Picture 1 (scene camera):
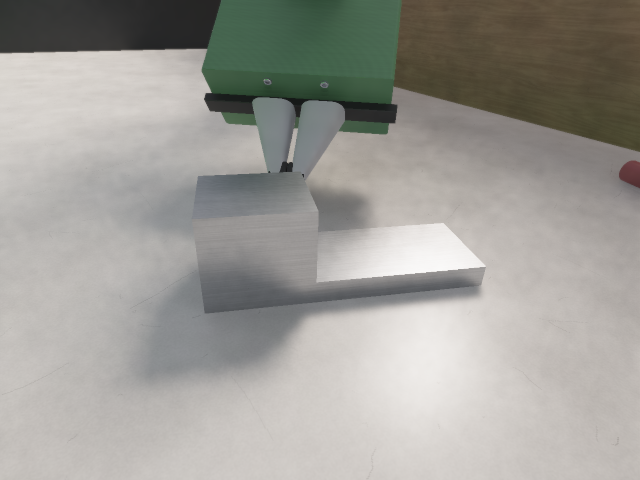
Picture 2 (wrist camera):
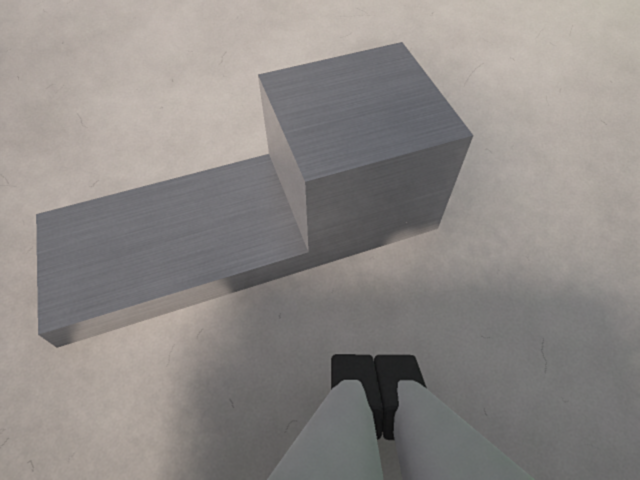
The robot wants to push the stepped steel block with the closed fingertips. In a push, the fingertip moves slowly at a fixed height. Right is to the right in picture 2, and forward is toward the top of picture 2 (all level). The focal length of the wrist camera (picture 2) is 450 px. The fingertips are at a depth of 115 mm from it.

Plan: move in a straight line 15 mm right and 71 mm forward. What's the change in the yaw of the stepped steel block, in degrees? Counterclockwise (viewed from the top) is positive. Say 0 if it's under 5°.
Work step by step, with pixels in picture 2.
The push goes from [373, 368] to [403, 162].
In picture 2, it goes mostly up.
The center of mass is at [301, 182]. Projected to the push's height, it's at [302, 189].
The push's line passes right of the center of mass.
Pushing up, right of the center of mass, turns it counterclockwise.
Answer: 24
